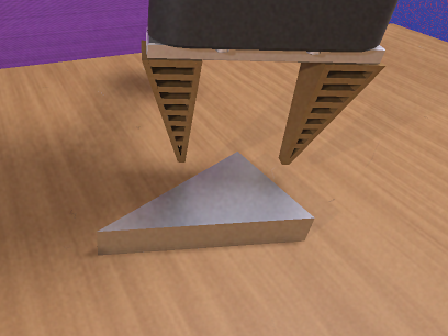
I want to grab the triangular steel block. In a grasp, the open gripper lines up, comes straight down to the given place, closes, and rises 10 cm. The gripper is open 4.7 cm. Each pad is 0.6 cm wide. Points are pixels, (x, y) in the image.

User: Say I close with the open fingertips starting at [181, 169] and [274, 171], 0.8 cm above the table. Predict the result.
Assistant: It slips out as the fingers close.
